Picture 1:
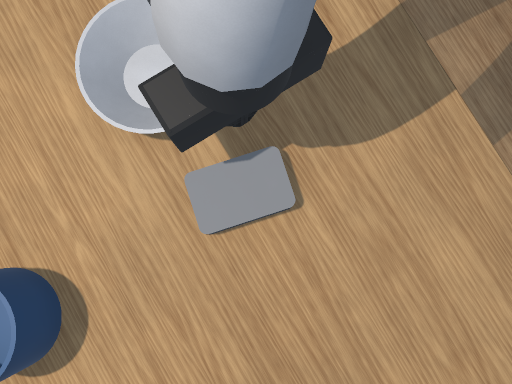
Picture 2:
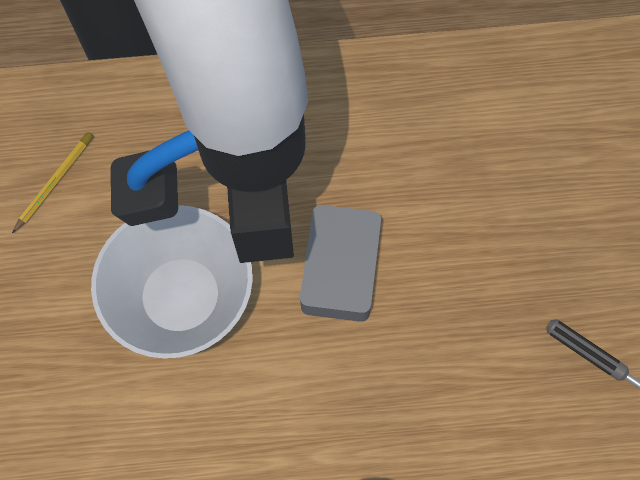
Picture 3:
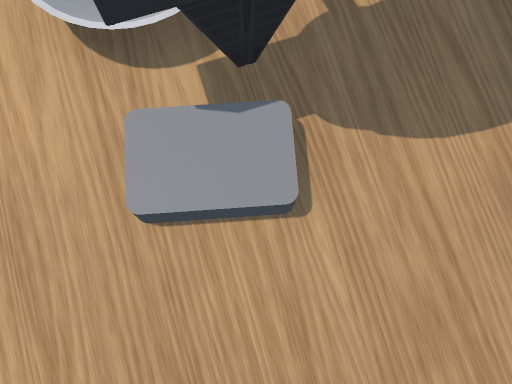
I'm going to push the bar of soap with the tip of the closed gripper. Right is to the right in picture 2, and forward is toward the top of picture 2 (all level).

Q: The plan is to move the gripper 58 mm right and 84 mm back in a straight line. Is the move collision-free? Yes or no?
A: No
